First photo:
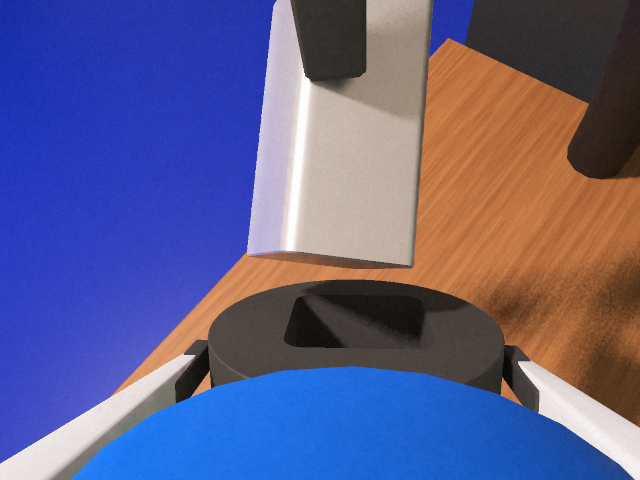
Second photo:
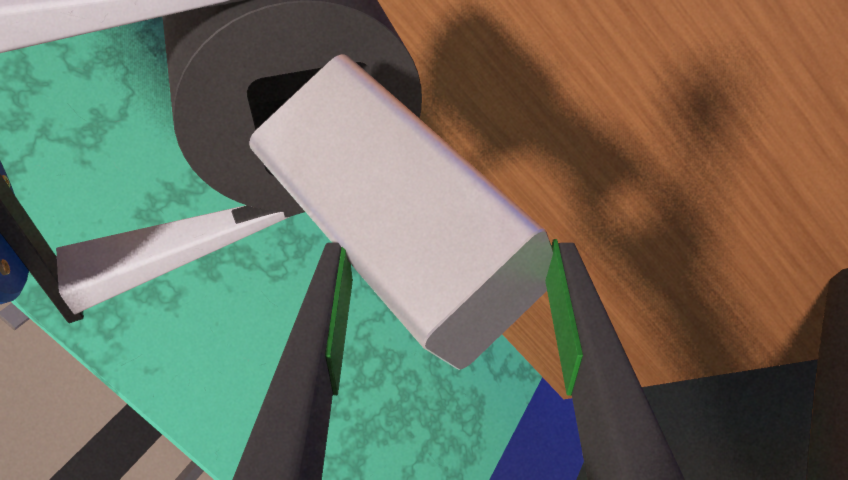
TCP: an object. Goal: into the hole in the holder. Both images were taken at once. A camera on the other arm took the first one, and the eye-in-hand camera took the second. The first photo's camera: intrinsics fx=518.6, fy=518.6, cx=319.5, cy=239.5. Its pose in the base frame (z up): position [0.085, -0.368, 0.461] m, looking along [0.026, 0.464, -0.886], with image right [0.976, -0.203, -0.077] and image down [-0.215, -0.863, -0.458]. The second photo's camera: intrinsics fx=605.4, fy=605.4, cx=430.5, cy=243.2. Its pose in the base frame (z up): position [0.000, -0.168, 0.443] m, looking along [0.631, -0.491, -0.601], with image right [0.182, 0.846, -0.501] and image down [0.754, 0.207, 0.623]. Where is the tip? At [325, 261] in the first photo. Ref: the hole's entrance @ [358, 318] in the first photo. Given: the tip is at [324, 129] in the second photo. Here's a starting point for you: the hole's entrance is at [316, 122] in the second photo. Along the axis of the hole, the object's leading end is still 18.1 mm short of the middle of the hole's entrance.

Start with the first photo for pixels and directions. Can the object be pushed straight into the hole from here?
No. Swing the object's back end 5° left and 20° closer to the camera, pivoting on its tip. Twist it 26° clockwise, as seen from its back end. Move the object 10.0 mm right. Then push it straight in.
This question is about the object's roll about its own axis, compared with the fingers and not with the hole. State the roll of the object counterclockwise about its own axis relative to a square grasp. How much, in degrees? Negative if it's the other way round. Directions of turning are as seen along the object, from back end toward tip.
22
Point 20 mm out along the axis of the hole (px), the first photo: [358, 256]
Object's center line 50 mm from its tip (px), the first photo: [340, 102]
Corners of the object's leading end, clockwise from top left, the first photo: [244, 256], [285, 252], [418, 268], [354, 269]
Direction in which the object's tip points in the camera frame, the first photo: [-0.09, 0.99, -0.10]
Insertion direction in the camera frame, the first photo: [0.01, 0.97, 0.23]
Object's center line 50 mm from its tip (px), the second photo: [418, 225]
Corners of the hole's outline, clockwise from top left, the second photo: [243, 80], [371, 59], [377, 157], [267, 180]
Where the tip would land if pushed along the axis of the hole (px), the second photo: [312, 98]
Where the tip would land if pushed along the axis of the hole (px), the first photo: [326, 318]
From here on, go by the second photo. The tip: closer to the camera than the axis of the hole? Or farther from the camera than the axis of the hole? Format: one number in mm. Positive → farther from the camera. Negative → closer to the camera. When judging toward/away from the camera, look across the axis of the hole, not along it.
-9.9
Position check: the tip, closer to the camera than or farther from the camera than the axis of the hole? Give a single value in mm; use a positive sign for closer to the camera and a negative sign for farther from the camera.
9.9
